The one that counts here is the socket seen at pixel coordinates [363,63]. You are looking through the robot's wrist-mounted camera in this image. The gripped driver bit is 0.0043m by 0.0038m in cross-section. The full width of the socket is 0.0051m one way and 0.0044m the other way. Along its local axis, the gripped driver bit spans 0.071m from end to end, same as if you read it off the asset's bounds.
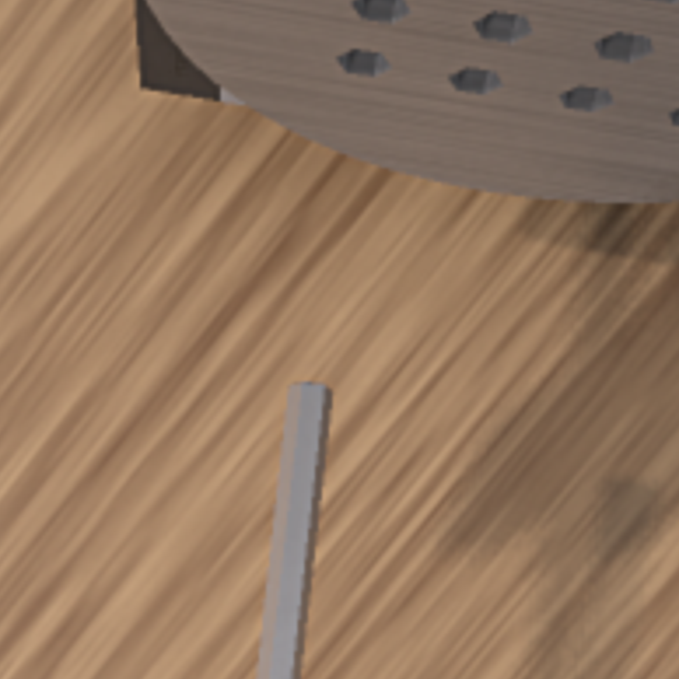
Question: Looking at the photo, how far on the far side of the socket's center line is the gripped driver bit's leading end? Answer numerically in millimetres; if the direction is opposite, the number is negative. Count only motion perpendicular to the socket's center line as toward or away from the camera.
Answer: 5.0

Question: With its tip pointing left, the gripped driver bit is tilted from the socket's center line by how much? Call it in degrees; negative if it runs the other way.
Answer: 2

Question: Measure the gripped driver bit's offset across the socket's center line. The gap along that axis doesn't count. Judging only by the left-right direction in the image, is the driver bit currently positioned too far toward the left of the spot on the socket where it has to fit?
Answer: Yes

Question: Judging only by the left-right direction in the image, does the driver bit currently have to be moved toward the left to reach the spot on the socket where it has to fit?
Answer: No

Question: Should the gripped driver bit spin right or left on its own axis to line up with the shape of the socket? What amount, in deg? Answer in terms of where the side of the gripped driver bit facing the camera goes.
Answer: Can't tell exactly from this view: probably between 10 deg left and 24 deg right. A closer look or another angle would help.

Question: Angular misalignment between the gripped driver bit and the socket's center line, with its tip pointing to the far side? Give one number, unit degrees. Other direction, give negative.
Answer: 0
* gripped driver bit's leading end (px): (311, 386)
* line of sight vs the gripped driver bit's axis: 77 deg
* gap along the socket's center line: 27.2 mm
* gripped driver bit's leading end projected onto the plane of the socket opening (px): (353, 88)
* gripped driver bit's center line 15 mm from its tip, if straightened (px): (289, 544)
